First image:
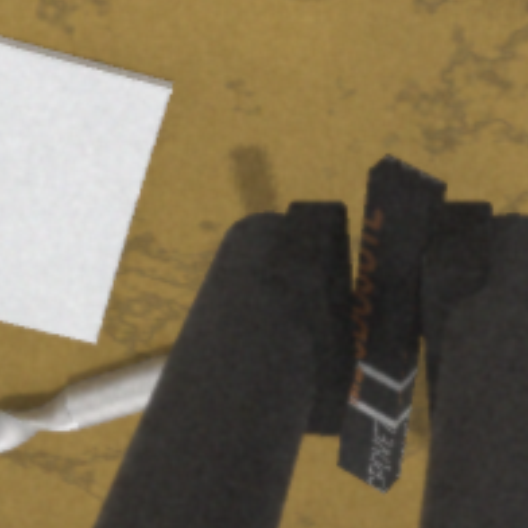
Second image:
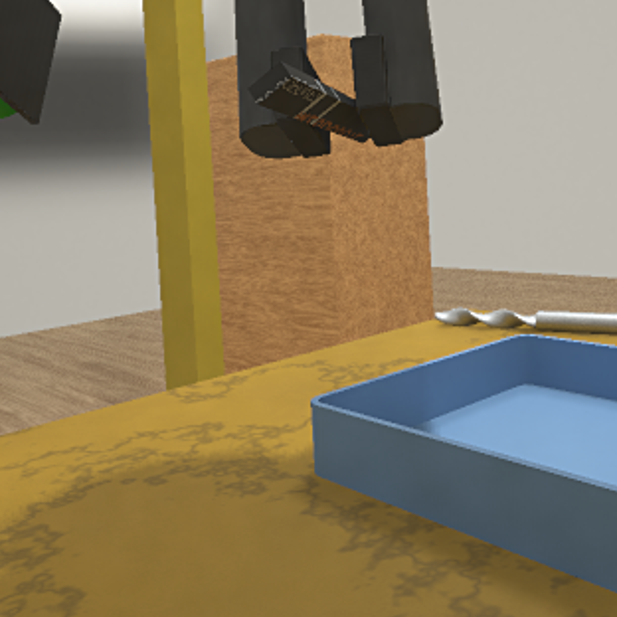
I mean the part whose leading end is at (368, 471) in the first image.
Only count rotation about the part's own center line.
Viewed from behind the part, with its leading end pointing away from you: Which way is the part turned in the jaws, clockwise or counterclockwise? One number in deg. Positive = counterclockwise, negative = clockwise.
-27.6
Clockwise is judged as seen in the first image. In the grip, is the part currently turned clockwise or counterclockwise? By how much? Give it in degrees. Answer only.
clockwise, 27.6°
